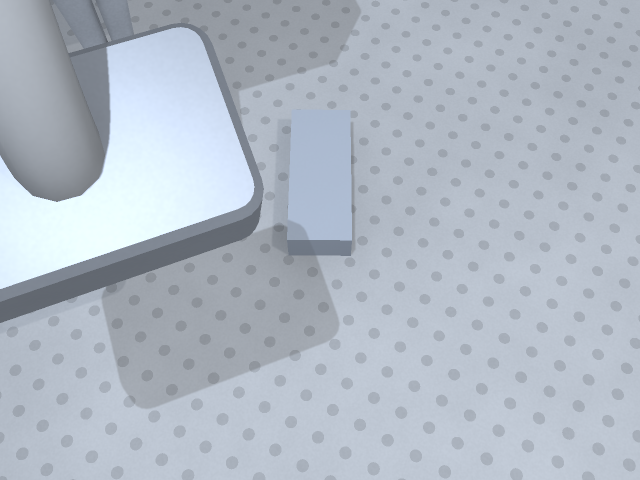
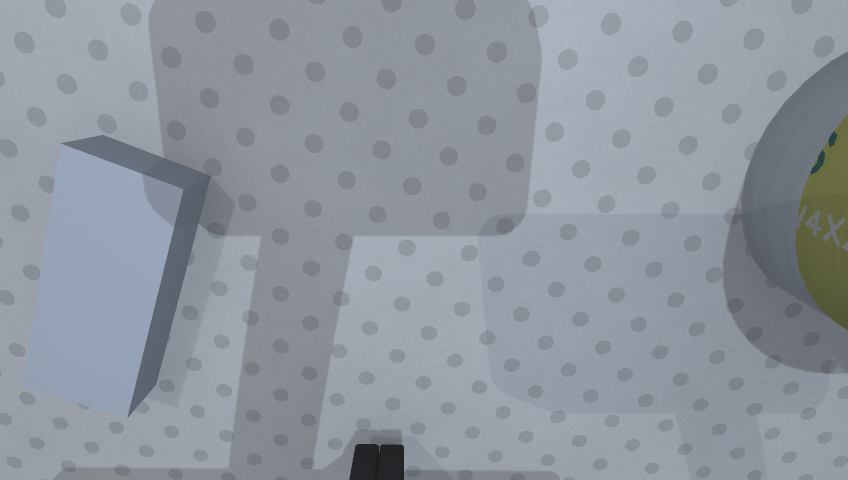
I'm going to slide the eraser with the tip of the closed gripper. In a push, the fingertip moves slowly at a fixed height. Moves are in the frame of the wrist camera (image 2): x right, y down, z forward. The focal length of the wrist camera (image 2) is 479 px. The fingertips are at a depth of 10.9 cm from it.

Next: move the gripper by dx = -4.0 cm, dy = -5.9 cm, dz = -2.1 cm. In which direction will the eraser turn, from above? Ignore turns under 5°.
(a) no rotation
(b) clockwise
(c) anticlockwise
c

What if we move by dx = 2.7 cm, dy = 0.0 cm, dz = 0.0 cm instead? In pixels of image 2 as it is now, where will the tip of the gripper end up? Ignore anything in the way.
(497, 461)
